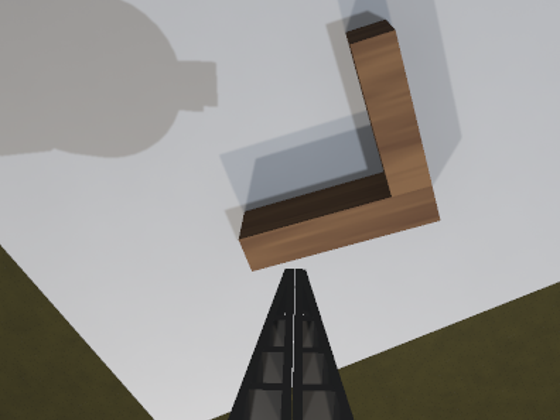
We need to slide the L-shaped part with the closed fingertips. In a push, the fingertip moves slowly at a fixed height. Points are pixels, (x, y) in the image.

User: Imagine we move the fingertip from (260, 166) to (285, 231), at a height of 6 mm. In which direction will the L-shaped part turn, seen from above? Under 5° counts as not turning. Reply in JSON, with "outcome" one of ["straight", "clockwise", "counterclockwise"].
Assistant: {"outcome": "counterclockwise"}
